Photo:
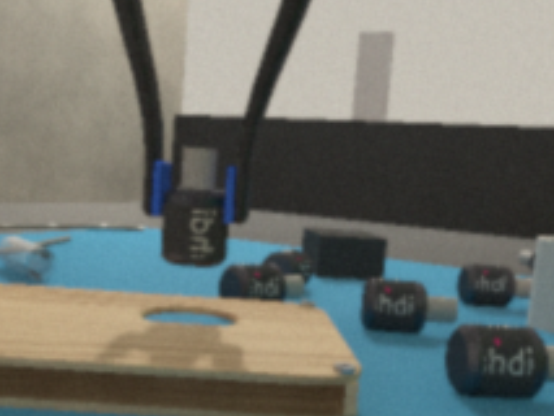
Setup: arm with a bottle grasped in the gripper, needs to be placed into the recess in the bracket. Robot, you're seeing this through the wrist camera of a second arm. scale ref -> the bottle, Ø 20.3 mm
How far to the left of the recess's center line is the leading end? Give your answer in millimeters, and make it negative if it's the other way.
0.0
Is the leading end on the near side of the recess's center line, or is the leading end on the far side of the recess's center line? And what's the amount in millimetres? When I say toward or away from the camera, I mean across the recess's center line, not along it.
Unclear from this view: probably between 6.0 mm to the near side and 11.0 mm to the far side. A closer look or another angle would help.
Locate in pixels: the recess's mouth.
(189, 316)
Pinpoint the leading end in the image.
(193, 263)
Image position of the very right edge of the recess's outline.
(237, 318)
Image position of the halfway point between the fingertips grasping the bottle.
(195, 219)
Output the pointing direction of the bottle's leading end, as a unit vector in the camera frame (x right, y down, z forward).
[-0.07, 0.99, 0.14]
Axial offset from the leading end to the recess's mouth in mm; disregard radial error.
16.6 mm
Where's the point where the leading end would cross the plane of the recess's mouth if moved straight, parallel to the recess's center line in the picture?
(189, 316)
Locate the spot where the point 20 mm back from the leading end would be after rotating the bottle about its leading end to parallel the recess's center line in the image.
(197, 198)
